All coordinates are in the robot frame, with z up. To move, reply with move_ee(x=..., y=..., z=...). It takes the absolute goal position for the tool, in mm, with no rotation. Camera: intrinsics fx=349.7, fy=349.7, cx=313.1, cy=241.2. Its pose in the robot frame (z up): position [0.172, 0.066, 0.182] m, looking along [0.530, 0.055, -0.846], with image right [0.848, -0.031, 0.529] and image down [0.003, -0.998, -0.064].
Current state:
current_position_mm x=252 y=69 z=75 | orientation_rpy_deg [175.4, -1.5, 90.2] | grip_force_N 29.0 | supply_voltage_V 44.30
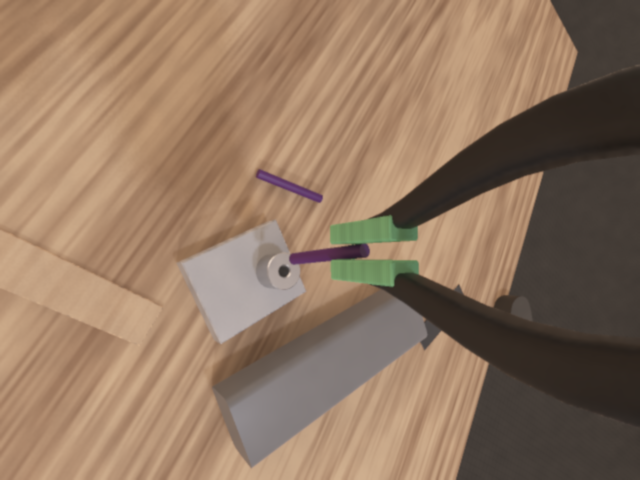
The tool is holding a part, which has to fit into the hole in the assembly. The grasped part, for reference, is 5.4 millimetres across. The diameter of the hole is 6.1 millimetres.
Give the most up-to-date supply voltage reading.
44.30 V
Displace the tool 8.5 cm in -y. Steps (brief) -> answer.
Now at x=252 y=69 z=75
Move by x=0 y=-85 z=0
x: 252 + 0 = 252
y: 69 - 85 = -16
z: 75 + 0 = 75
=> move_ee(x=252, y=-16, z=75)
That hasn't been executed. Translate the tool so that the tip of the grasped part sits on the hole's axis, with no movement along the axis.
move_ee(x=255, y=63, z=75)
